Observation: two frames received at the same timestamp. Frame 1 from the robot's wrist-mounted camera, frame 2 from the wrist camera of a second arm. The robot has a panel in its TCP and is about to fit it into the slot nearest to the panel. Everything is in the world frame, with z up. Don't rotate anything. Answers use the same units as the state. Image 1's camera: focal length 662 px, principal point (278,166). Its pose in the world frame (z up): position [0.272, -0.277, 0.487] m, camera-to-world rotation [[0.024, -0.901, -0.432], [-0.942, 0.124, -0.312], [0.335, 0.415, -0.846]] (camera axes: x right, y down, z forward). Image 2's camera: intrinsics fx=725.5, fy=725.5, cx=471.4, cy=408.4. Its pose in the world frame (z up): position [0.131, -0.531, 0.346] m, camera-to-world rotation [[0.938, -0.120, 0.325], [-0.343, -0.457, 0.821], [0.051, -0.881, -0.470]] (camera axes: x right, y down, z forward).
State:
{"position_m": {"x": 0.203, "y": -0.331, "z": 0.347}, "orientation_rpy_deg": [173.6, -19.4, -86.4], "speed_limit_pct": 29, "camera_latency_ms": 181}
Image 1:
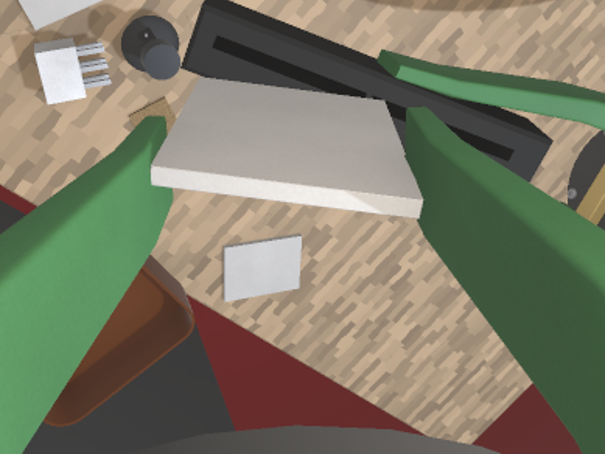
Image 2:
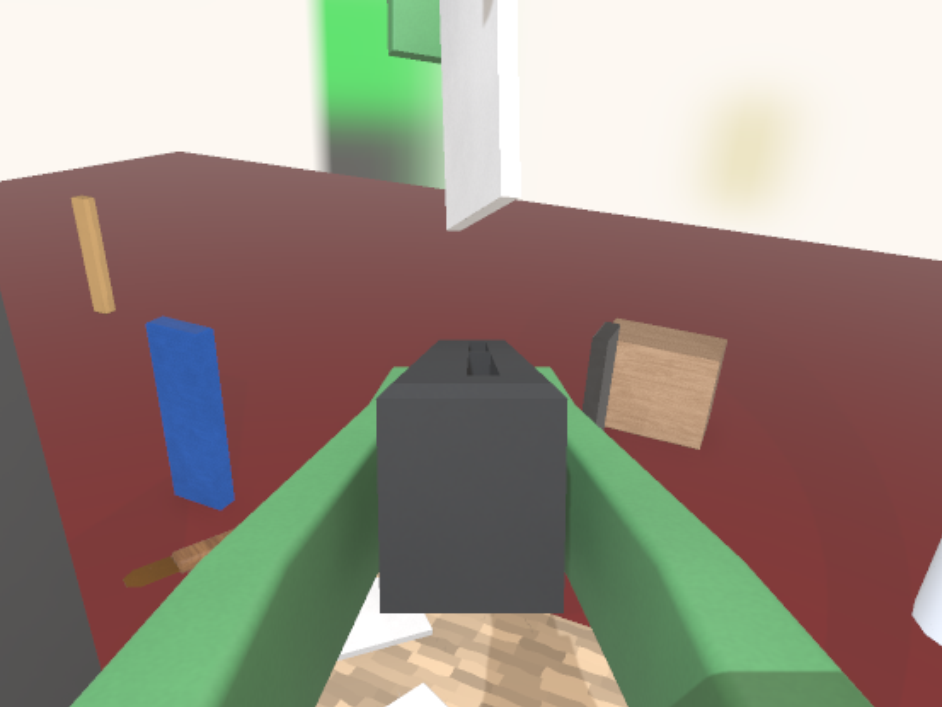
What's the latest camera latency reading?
181 ms
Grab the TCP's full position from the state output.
{"x": 0.203, "y": -0.331, "z": 0.347}
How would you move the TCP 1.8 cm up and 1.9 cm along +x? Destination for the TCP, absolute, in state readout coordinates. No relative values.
{"x": 0.222, "y": -0.331, "z": 0.365}
